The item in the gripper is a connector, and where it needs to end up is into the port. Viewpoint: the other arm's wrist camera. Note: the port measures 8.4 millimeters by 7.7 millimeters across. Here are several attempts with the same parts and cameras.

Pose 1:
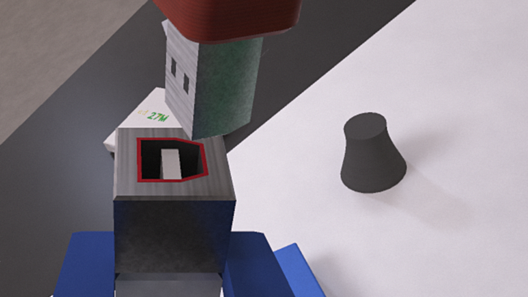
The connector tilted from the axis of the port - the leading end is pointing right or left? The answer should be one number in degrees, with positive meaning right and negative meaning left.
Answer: +1
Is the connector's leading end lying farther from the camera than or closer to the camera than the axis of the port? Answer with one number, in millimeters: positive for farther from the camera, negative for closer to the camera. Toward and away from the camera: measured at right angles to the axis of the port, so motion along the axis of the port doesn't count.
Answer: -3
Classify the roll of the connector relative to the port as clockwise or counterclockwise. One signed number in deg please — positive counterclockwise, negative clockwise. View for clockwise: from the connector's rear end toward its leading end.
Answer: +18
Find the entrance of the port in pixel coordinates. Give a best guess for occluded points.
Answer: (171, 159)

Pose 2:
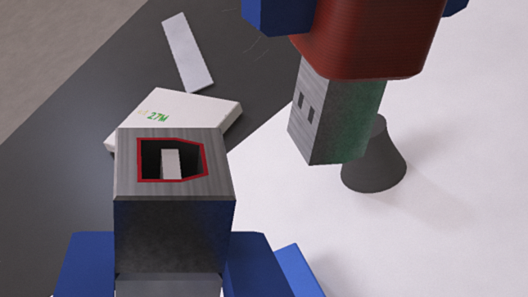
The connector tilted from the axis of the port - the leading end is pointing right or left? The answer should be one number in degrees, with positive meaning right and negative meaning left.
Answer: +1
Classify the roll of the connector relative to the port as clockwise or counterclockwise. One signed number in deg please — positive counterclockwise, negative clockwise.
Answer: +6
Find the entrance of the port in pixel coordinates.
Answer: (171, 159)

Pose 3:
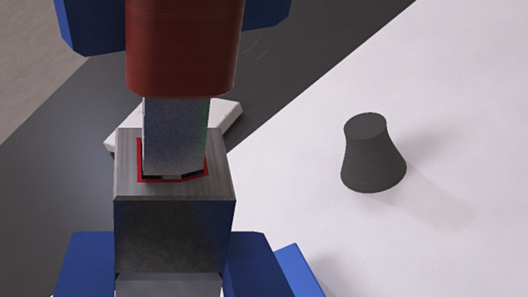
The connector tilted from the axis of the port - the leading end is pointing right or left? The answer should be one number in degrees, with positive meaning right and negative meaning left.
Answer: 0
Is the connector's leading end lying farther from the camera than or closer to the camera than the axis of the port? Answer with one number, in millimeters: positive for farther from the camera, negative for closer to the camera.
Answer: 0
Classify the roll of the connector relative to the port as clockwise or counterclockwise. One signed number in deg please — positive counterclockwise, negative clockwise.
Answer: 0
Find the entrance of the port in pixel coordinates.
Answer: (171, 159)

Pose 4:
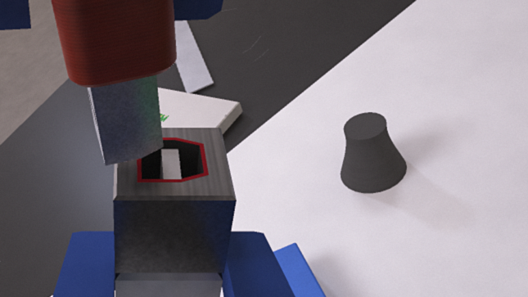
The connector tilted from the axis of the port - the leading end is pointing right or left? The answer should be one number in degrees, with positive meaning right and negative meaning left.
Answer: +7
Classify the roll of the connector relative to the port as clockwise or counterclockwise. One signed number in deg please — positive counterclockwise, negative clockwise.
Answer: +11
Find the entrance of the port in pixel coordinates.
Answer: (171, 159)

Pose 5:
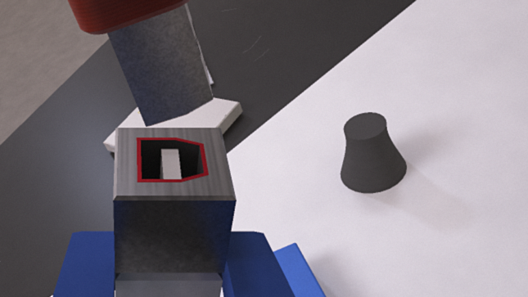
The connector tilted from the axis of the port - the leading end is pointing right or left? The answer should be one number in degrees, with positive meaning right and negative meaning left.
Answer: +20
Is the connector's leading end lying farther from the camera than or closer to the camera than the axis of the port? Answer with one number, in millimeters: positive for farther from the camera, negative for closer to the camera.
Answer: -4
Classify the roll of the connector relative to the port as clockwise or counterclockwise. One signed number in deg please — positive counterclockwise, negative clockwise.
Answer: 0
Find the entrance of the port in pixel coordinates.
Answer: (171, 159)

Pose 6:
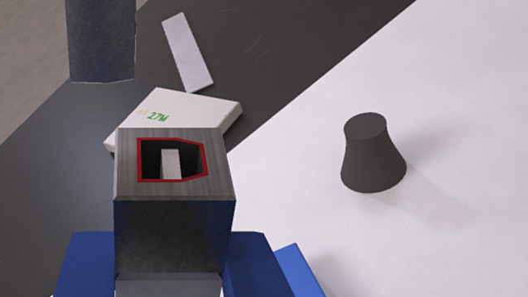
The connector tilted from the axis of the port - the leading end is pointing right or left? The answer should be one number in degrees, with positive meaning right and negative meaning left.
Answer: -1
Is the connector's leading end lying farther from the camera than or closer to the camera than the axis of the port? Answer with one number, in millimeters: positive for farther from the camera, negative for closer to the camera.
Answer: +4
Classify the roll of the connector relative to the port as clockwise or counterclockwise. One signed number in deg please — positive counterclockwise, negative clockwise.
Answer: -2
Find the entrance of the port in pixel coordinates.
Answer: (171, 159)

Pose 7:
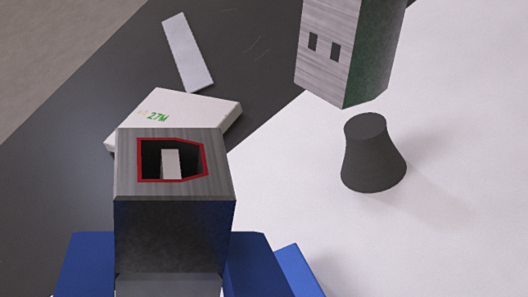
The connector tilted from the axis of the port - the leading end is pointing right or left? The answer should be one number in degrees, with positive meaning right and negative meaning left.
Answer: +5
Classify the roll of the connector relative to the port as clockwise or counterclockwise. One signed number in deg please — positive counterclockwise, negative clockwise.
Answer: +25
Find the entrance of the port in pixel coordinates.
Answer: (171, 159)

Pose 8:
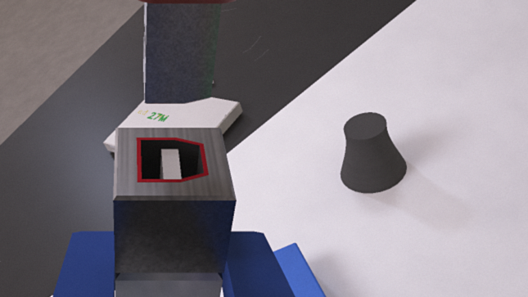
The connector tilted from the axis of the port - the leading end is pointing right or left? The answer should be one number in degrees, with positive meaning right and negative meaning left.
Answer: 0
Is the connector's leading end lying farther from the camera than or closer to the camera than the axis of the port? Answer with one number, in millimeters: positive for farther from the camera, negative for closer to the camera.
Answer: 0
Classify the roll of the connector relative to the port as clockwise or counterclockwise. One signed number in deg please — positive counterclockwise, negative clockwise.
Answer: 0
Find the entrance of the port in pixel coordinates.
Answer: (171, 159)
